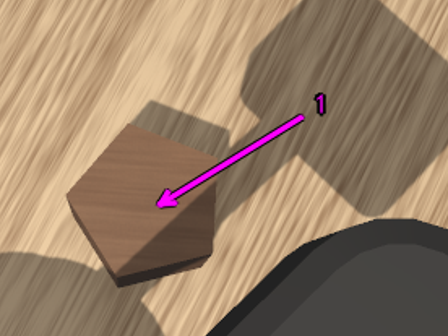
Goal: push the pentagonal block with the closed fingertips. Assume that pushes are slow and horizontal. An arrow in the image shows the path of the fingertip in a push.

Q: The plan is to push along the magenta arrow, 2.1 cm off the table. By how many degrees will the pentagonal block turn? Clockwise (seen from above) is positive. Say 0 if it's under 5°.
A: 0
